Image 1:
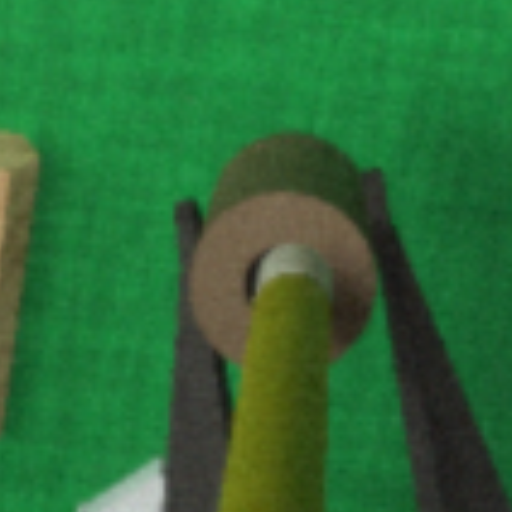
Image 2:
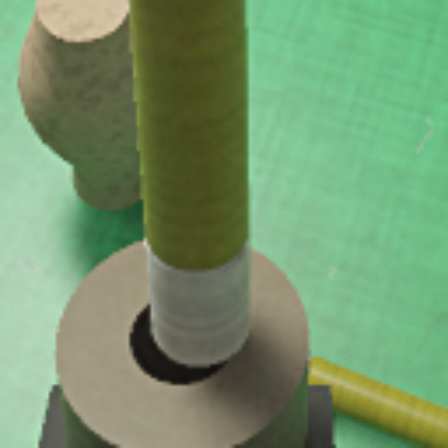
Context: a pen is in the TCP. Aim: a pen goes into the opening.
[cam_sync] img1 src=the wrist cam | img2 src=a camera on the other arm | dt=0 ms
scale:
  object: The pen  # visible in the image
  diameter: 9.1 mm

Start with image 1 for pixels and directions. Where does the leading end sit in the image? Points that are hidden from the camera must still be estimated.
(295, 277)

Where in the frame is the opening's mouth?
(282, 284)

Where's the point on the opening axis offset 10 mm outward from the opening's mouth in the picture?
(280, 308)

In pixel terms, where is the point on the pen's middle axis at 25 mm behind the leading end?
(289, 341)

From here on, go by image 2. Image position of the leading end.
(201, 328)

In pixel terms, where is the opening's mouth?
(182, 336)

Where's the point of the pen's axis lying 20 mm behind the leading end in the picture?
(195, 177)

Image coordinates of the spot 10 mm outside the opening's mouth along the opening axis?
(179, 264)

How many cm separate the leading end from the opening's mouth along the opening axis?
0.02 cm

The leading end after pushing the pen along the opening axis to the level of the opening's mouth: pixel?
(201, 329)

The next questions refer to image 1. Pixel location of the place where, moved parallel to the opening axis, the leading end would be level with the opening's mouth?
(295, 276)

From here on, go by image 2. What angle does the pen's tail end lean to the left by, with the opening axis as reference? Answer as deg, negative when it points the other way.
0

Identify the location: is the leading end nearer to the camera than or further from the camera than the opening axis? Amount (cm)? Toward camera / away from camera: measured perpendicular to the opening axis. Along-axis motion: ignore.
0.06 cm further

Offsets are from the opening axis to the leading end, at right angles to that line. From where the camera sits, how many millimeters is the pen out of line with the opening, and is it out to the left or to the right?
1.8 mm, to the right
